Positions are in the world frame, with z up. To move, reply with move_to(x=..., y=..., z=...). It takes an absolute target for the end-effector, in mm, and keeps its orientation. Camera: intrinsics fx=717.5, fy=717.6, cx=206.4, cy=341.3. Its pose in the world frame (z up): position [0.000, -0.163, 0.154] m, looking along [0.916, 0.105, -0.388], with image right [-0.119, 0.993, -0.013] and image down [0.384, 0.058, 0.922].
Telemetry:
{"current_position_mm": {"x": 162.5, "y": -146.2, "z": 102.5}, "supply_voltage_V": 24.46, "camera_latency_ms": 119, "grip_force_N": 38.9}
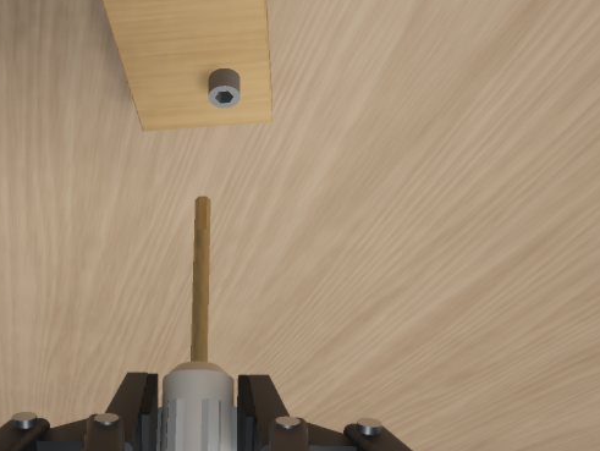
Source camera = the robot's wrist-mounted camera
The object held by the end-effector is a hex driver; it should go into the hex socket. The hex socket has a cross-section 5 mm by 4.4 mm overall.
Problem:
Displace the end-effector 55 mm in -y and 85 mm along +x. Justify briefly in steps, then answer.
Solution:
Now at {"x": 162.5, "y": -146.2, "z": 102.5}
Move by {"x": 85.0, "y": -55.0, "z": 0.0}
x: 162.5 + 85.0 = 247.5
y: -146.2 - 55.0 = -201.2
z: 102.5 + 0.0 = 102.5
Answer: move_to(x=247.5, y=-201.2, z=102.5)

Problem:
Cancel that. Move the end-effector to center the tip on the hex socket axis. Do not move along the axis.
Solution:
move_to(x=152.6, y=-142.0, z=102.5)
